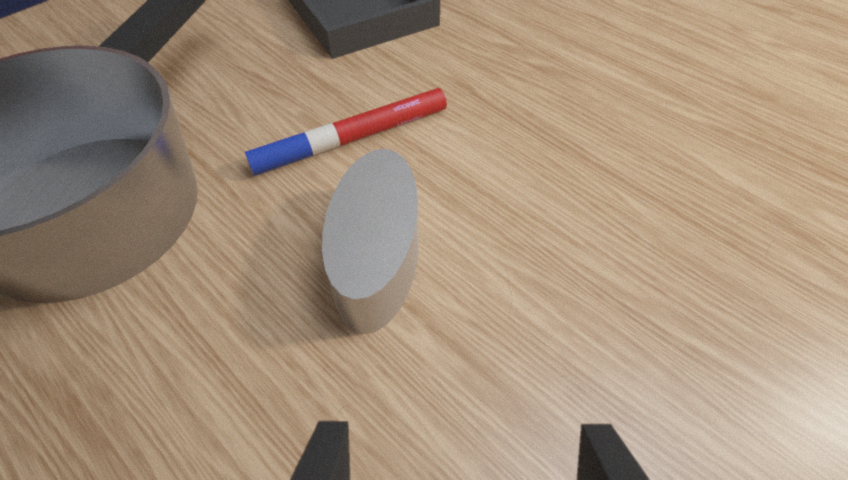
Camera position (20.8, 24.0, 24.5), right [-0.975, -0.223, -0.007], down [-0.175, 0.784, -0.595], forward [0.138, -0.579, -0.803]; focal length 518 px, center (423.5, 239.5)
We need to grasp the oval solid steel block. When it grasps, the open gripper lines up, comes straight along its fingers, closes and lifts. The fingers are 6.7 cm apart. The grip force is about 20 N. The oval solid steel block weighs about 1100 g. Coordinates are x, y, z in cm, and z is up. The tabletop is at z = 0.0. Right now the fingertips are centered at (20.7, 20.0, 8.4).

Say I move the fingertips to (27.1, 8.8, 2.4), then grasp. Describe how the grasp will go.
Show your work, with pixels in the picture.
Open fingertips: (311, 240) and (437, 241)
Their height above the table: 2.4 cm
Way in: clear.
The fingers overlap it by 3.3 cm from their tips.
Width at the pads: 4.7 cm
Once gripped, the pads press on it head-on.
Weight: about 1100 g
Center of mass: (374, 236)
The pads can hold that.
Answer: It's held firmly, and lifts cleanly.
